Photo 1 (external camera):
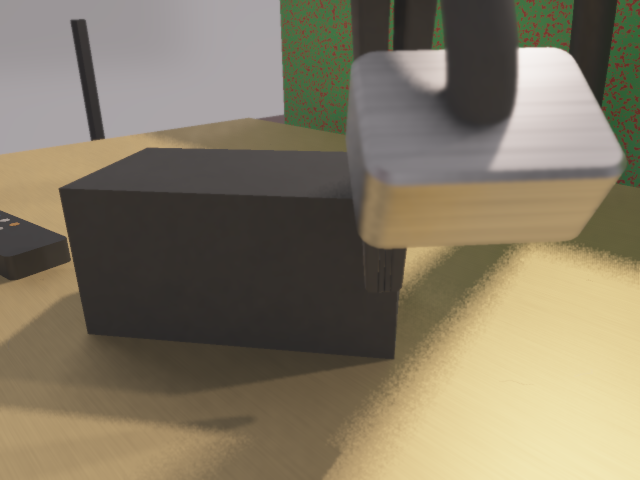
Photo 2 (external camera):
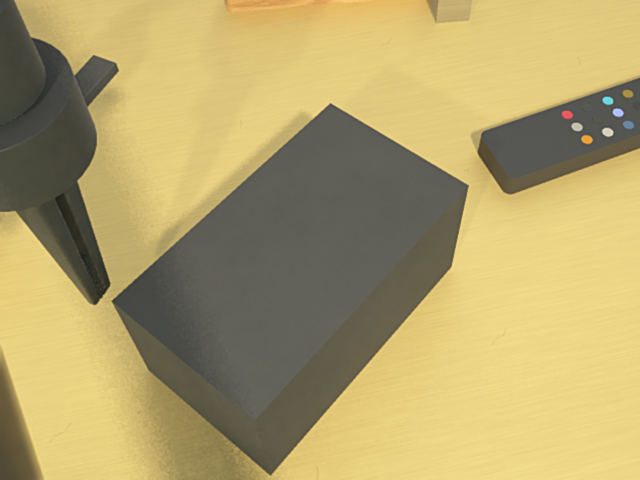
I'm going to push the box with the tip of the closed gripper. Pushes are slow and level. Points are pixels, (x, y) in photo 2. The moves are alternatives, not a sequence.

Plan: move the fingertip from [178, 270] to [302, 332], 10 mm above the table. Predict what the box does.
It slides, and turns counterclockwise by about 25° (seen from above).

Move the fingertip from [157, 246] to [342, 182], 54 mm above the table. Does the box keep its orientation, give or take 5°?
No

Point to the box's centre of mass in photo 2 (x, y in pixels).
[301, 282]

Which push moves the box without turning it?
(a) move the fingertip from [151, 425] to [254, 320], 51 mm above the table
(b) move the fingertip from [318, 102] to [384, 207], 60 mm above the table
(a)

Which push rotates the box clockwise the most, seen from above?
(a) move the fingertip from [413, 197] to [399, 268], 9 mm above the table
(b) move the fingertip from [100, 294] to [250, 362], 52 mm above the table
(a)

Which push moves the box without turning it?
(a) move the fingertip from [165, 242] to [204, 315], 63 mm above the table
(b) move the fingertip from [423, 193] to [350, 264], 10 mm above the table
(b)
